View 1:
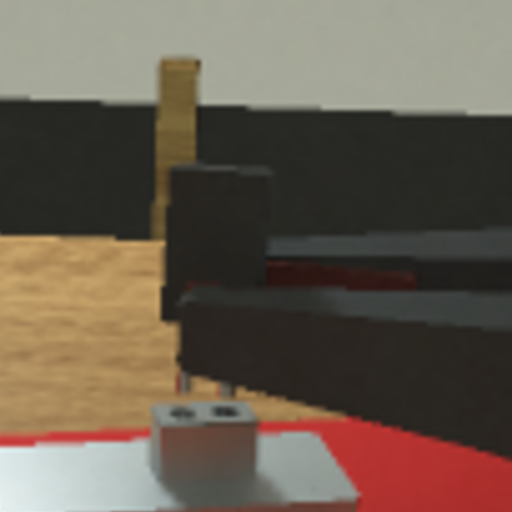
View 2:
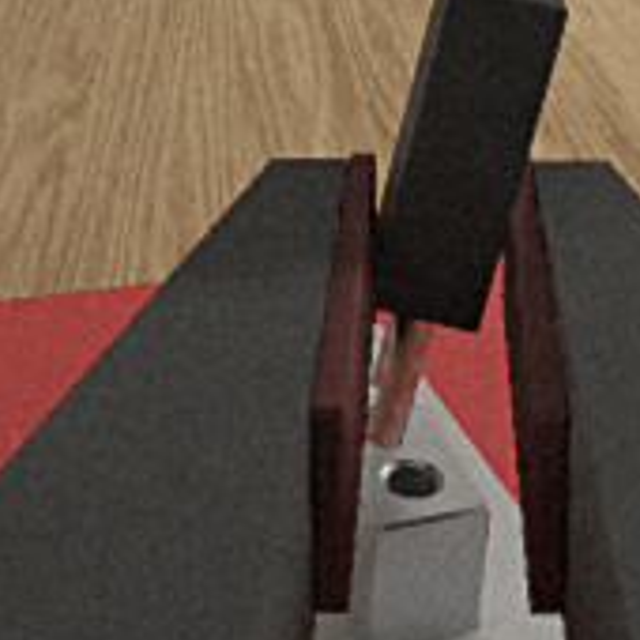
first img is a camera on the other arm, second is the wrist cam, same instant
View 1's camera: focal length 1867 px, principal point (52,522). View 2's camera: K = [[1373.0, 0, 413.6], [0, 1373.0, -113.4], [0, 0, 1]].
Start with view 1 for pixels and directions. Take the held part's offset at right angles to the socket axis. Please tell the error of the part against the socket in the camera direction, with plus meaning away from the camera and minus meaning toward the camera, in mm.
-1.0 mm

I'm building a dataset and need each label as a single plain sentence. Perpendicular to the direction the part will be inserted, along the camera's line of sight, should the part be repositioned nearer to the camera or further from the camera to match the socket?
It should be repositioned further from the camera.

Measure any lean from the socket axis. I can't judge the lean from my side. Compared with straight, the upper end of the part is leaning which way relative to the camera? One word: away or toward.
away

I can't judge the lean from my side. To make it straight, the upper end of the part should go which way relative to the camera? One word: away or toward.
toward

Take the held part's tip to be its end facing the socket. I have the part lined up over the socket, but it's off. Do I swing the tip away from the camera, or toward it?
Away from the camera.
